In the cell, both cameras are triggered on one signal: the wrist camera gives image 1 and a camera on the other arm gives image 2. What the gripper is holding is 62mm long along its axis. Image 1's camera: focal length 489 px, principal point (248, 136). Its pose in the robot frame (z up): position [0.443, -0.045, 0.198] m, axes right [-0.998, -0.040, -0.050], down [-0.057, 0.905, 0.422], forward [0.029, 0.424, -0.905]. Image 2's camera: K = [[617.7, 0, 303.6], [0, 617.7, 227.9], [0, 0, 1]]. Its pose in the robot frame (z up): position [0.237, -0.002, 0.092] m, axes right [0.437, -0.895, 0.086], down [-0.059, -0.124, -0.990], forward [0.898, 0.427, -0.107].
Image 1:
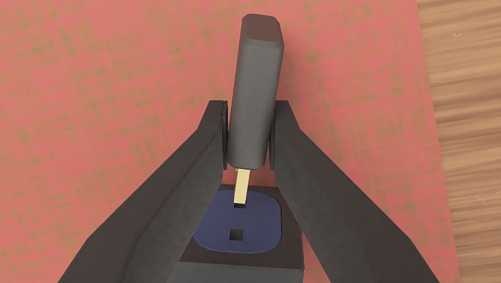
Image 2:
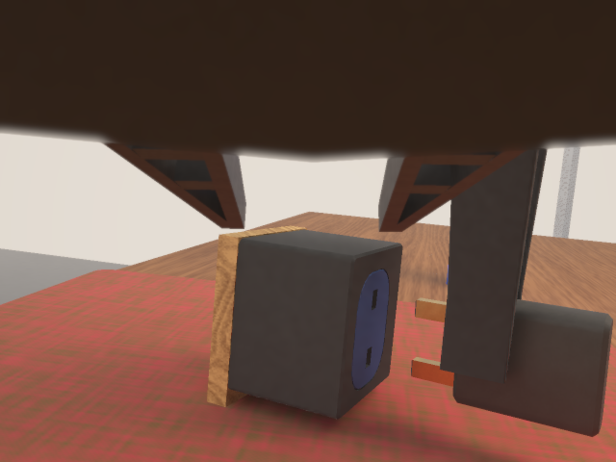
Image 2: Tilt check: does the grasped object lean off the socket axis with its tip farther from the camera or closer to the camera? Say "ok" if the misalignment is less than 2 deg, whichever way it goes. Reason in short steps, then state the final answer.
If it were straight, the grasped object would be seen about 76° from end-on
It's seen about 71° from end-on
Its tail end leans 76 - 71 = 5° closer to the camera, so its tip points farther from the camera
=> farther
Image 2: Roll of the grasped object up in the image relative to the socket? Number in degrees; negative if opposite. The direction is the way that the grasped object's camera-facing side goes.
-3
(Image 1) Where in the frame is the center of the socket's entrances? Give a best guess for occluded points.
(238, 218)
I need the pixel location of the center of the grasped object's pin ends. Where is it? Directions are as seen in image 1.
(239, 183)
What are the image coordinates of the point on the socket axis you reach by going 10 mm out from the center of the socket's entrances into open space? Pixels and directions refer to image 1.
(239, 197)
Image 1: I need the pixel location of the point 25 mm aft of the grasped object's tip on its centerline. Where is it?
(248, 126)
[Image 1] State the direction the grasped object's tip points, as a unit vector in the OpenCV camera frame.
[-0.13, 0.89, 0.45]
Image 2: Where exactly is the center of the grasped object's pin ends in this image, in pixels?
(414, 337)
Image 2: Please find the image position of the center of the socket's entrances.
(371, 328)
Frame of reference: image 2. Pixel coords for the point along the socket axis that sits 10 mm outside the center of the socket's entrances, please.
(397, 333)
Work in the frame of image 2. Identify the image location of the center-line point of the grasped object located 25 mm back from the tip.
(484, 351)
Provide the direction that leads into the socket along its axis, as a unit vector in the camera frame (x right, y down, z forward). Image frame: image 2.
[-0.90, -0.12, 0.43]
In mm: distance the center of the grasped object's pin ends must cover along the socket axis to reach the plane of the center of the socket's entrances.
16.4 mm
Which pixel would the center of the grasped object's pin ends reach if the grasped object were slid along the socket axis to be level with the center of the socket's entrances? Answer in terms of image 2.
(371, 328)
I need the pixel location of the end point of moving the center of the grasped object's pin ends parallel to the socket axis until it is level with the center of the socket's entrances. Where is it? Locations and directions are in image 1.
(238, 218)
